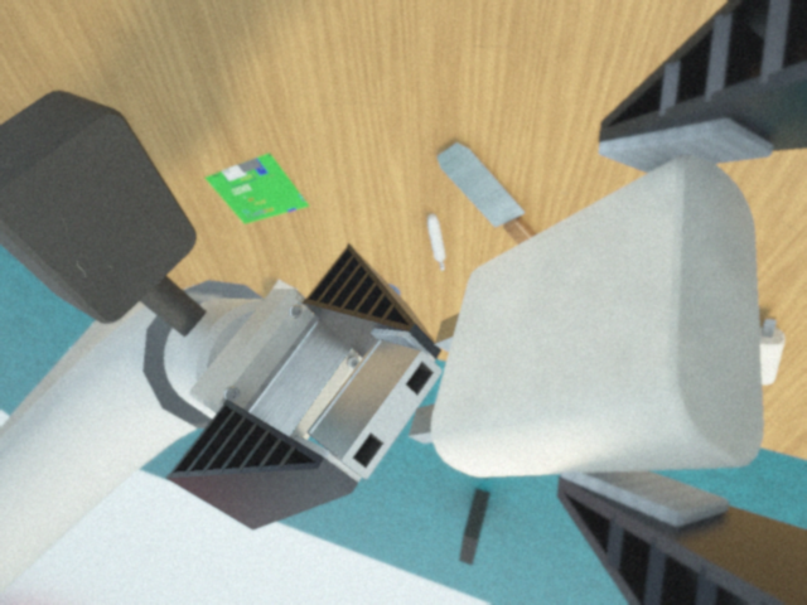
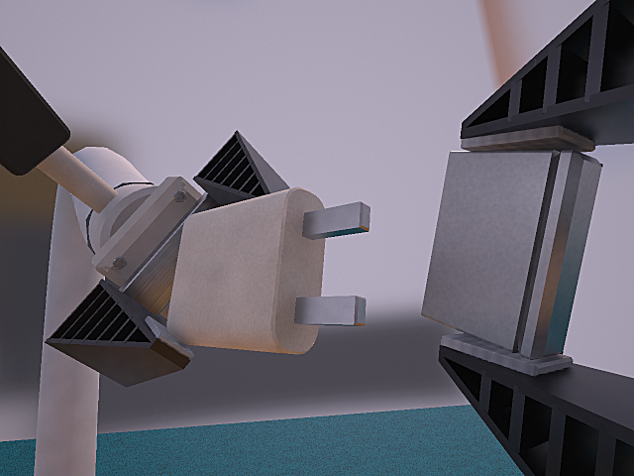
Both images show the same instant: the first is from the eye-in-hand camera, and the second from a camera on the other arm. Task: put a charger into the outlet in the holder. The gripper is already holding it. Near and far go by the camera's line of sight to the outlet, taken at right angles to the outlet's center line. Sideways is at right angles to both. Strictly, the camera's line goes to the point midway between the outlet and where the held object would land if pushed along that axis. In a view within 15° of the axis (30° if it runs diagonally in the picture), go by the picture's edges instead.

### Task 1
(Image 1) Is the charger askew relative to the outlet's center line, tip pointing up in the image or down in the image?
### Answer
down
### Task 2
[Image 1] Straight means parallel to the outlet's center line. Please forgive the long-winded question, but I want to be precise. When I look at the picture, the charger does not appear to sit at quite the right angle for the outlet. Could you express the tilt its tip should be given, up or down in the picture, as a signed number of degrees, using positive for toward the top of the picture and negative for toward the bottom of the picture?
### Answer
+19.7°
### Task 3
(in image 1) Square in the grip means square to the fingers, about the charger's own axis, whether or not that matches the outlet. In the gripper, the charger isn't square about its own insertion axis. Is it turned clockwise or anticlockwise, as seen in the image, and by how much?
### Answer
clockwise, 23.8°
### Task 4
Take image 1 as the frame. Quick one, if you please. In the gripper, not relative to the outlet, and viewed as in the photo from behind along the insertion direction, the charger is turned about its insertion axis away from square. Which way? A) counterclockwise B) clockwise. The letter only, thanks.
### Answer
B
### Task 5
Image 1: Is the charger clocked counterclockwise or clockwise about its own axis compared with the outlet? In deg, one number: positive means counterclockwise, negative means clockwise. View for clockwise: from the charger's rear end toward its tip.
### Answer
+11.2
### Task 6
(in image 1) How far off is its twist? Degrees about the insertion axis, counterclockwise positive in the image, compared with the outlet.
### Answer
+11.2
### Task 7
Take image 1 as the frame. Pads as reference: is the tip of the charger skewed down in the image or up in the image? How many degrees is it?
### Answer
21.1° down
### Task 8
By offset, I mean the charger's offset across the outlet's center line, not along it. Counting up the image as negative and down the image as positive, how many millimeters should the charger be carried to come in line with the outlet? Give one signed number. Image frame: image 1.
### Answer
+10.8 mm
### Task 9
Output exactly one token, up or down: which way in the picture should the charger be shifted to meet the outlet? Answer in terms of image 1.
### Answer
down
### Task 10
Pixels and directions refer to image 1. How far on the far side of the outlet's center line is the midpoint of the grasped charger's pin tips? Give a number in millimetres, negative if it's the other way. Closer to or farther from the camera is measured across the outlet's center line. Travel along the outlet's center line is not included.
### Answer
-5.4
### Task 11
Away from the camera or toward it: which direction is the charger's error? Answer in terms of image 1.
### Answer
Toward the camera.
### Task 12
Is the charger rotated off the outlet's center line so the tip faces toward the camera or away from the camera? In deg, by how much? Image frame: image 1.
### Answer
9.8° away
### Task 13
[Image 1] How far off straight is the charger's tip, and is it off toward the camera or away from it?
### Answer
9.8°, away from the camera
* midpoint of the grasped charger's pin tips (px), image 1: (431, 379)
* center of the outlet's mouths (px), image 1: (394, 413)
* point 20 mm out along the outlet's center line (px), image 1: (441, 437)
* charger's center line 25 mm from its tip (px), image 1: (505, 356)
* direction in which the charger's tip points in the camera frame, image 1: [-0.50, 0.29, 0.81]
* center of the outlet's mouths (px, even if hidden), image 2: (449, 236)
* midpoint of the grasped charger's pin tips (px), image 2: (364, 262)
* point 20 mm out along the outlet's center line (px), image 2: (382, 223)
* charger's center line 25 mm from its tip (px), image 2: (285, 269)
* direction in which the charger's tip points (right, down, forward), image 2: [0.76, -0.11, -0.64]
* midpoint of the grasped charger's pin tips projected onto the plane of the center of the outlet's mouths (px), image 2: (415, 278)
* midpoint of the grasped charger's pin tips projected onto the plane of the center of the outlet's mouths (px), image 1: (395, 366)
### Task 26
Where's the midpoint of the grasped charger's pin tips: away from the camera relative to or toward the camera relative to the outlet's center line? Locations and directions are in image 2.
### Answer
toward
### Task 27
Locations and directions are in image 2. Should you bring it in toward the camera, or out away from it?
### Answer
Out away from it
